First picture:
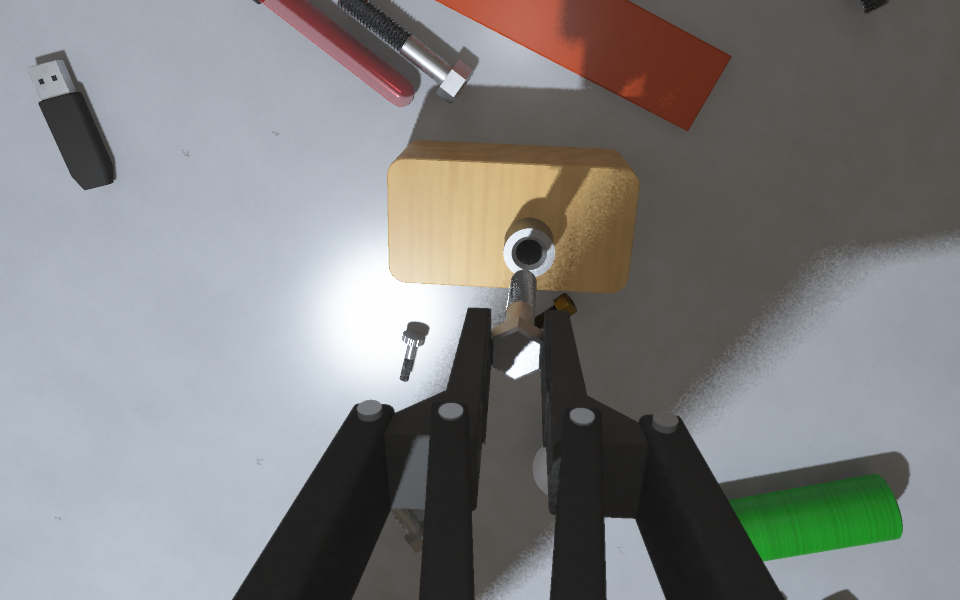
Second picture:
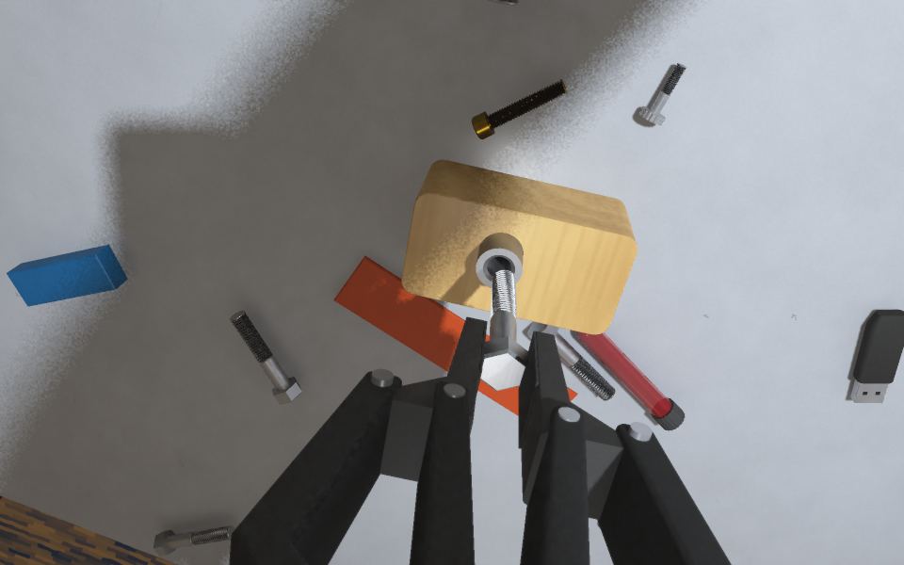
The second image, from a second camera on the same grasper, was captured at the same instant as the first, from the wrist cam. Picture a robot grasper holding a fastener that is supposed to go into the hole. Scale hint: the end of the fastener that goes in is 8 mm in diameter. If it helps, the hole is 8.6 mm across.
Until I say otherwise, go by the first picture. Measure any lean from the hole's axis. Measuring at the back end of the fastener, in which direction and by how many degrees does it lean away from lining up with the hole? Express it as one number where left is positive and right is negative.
+2°

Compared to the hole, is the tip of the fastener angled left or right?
Right.

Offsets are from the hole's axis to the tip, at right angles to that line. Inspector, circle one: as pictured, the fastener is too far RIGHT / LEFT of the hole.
Left

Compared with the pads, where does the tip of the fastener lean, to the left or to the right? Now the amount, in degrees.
Right, 2°

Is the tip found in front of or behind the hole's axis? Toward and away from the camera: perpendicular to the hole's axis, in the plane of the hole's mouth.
Behind

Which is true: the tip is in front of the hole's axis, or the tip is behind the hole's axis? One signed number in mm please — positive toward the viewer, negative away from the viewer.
-4.1
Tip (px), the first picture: (523, 281)
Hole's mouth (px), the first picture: (529, 253)
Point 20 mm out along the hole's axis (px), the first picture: (529, 274)
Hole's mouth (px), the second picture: (499, 269)
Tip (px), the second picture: (504, 279)
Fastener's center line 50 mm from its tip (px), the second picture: (502, 370)
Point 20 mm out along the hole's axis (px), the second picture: (495, 297)
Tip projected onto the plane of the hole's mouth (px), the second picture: (506, 259)
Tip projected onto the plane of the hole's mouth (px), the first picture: (523, 265)
